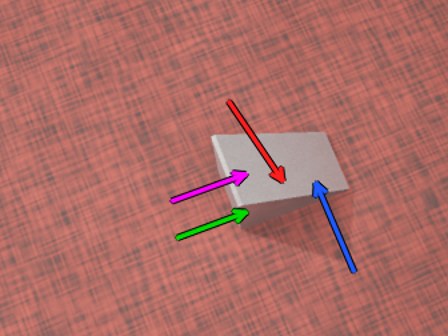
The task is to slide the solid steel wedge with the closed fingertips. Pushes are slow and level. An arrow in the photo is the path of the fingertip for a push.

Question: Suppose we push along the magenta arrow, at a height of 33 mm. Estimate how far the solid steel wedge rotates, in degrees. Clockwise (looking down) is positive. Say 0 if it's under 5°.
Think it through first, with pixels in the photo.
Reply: The push goes from [172, 200] to [245, 174].
In the photo, it goes mostly right.
The center of mass is at [268, 177]. Projected to the push's height, it's at [269, 166].
The push's line passes through the center of mass.
Pushing right, through the center of mass, slides it with almost no turn.
Answer: 0
